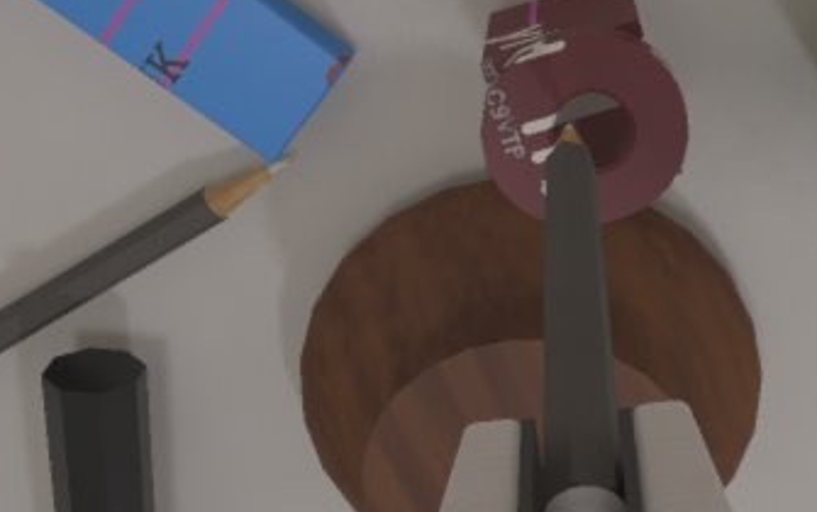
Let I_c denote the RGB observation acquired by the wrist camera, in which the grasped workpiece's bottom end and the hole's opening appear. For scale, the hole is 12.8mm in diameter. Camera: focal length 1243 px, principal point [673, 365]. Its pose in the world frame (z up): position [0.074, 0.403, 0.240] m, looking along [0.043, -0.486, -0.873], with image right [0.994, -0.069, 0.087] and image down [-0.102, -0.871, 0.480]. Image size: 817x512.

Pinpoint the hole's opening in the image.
[592, 133]
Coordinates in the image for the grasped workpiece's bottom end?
[568, 125]
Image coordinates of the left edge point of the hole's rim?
[553, 135]
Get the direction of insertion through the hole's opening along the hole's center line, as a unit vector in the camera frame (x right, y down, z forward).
[-0.09, -0.48, 0.87]
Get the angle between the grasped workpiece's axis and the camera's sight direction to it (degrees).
18 degrees
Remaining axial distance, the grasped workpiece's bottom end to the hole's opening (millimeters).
2 mm
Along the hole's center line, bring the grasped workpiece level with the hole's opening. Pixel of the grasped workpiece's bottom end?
[568, 121]
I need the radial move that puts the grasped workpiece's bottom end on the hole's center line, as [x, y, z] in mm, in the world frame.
[3.6, -2.3, 0.0]
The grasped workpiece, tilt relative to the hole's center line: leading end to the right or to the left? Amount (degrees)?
0 degrees
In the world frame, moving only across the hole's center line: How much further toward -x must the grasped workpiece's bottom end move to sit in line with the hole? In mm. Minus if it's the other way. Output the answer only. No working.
-4
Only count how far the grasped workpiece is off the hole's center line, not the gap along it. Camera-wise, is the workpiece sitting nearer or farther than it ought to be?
nearer
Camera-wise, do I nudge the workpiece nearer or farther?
farther
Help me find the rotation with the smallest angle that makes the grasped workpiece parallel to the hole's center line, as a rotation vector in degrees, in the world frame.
[0, 0, 0]
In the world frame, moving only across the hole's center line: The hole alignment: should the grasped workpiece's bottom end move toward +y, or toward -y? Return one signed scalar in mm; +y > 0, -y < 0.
-2
